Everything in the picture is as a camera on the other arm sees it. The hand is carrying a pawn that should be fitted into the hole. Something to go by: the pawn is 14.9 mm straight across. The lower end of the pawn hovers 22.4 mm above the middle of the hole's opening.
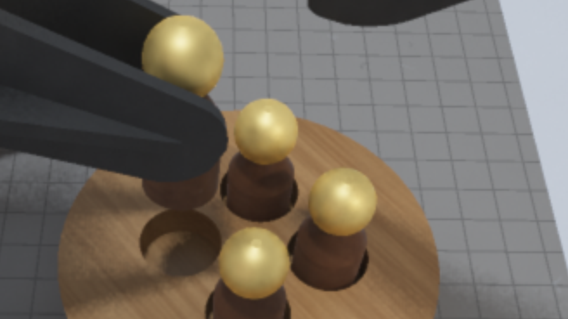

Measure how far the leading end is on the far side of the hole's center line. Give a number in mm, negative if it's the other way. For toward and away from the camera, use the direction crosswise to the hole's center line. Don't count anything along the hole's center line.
-1.8
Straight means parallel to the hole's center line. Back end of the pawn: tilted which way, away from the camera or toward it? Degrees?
Away from the camera, 6°
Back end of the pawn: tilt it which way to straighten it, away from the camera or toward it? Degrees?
Toward the camera, 6°
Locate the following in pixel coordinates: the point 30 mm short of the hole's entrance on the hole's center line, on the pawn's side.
[177, 150]
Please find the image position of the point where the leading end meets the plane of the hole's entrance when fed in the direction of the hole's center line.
[182, 248]
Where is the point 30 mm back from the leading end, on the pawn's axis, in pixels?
[183, 50]
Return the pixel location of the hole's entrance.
[180, 241]
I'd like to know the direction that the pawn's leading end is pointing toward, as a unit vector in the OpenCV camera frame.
[-0.06, 0.56, 0.83]
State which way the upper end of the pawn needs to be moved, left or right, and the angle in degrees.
Left, 2 degrees
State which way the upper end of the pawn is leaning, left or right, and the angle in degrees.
Right, 2 degrees
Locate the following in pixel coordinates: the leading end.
[180, 183]
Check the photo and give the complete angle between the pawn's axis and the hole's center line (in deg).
6°
